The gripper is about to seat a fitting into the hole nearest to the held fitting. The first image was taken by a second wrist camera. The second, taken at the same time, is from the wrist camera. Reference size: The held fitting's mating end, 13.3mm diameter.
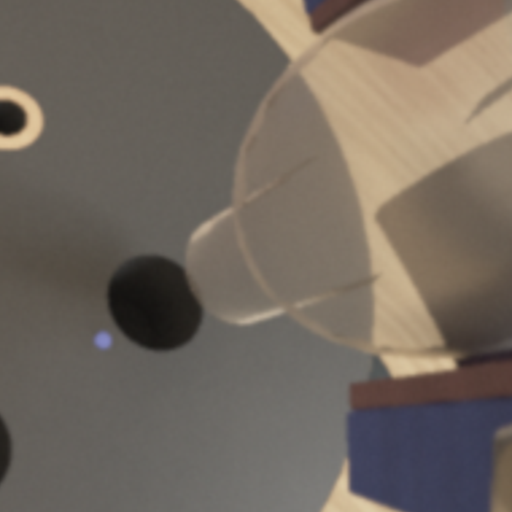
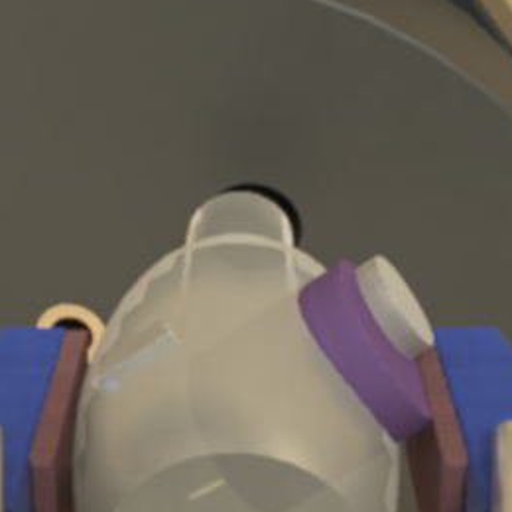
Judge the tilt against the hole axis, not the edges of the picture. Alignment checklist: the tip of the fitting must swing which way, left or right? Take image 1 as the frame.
right
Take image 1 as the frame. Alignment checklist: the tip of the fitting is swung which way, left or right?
left
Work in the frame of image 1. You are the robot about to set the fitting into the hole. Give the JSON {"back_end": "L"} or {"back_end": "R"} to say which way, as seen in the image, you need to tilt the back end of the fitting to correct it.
{"back_end": "L"}
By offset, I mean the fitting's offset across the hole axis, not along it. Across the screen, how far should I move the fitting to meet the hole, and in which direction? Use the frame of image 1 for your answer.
5.5 mm to the left
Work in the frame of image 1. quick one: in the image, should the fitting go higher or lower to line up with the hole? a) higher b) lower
b
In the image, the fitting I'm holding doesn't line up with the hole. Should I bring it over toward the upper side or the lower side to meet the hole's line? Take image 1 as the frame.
lower
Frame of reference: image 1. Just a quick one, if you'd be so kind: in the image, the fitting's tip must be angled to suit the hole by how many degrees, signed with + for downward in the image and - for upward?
+6°
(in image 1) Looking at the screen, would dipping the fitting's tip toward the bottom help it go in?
Yes
